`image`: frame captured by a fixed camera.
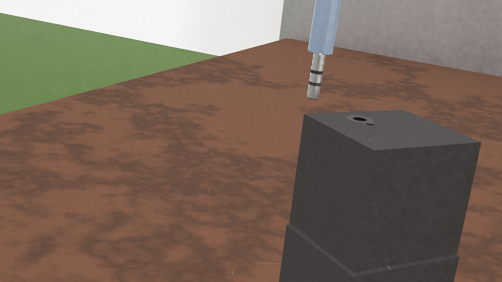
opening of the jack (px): (359, 119)
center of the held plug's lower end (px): (312, 98)
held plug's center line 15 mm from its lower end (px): (320, 48)
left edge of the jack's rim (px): (352, 118)
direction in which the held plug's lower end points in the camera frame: [-0.13, 0.94, 0.30]
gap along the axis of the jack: 3 mm
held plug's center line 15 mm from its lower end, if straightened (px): (319, 48)
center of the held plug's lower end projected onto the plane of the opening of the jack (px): (310, 109)
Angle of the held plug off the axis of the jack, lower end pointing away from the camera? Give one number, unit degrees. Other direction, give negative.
0.2
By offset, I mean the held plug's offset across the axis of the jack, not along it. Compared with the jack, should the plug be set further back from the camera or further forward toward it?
Further forward
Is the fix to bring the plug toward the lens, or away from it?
Toward the lens, 3 mm.
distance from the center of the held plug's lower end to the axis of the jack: 15 mm
